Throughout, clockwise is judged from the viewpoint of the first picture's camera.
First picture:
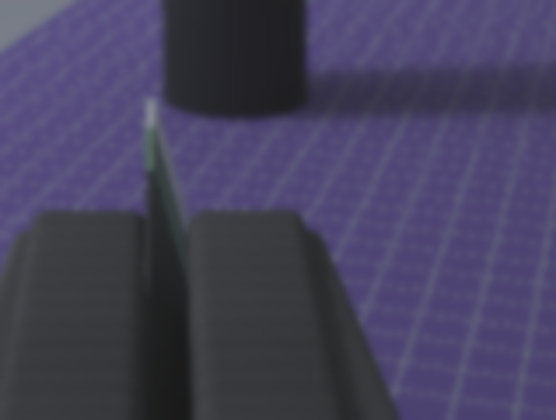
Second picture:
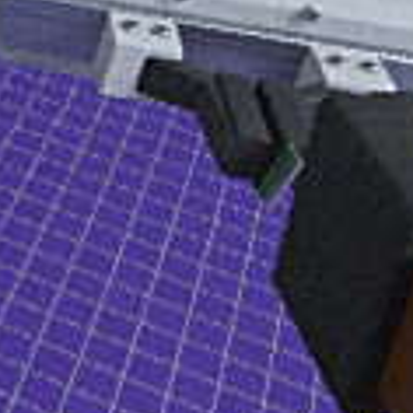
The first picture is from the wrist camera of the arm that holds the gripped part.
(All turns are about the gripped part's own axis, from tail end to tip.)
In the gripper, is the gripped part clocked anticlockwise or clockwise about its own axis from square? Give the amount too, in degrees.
Anticlockwise, 15 degrees
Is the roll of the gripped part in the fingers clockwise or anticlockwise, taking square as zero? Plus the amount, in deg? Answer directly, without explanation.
Anticlockwise, 15 degrees
